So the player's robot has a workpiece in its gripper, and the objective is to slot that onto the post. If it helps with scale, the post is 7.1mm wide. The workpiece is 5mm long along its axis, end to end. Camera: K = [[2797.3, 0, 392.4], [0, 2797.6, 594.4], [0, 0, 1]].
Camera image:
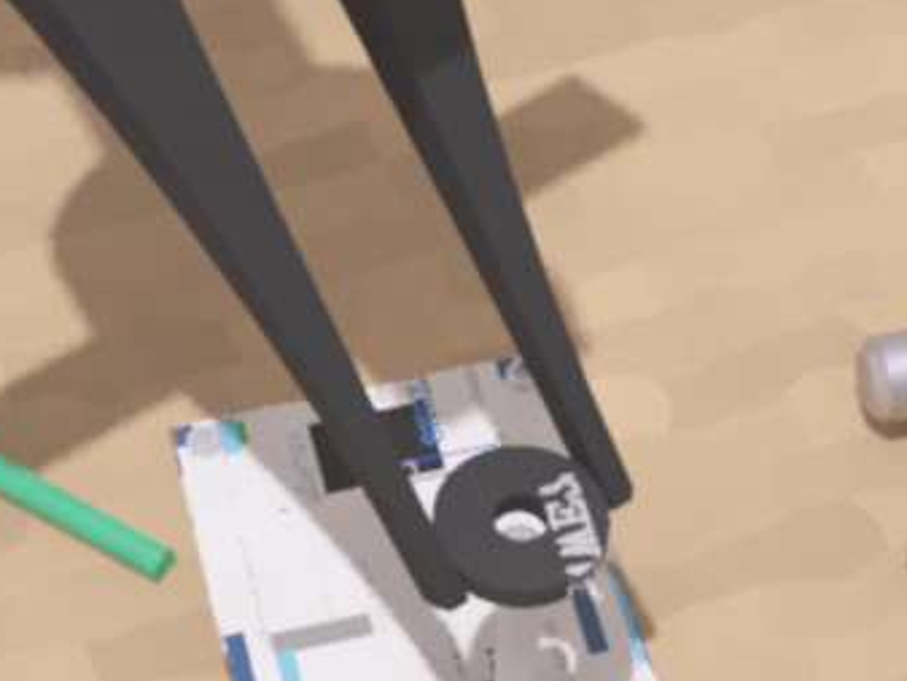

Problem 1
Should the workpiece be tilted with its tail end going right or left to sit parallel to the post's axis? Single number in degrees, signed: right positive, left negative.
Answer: -2
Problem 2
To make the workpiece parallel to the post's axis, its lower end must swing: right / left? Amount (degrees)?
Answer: right, 2 deg
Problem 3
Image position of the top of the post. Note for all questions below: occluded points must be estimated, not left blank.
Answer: (520, 538)
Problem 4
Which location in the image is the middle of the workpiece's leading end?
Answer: (519, 535)
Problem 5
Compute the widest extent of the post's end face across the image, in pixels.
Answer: 30 px
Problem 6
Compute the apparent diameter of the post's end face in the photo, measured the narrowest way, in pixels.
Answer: 25 px
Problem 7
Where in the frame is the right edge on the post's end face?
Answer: (534, 539)
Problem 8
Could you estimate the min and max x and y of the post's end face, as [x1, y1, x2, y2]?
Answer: [505, 526, 534, 551]
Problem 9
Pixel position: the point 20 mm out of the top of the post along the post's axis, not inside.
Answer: (521, 465)
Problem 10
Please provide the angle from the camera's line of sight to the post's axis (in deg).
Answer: 33 deg
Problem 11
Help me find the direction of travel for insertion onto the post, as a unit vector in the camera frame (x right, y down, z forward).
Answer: [0.02, 0.53, 0.85]
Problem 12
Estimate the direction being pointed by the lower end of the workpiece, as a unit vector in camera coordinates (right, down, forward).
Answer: [-0.01, 0.55, 0.83]
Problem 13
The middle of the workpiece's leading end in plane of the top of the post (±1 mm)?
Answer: yes
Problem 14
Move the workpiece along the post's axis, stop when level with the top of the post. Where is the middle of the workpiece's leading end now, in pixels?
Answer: (519, 538)
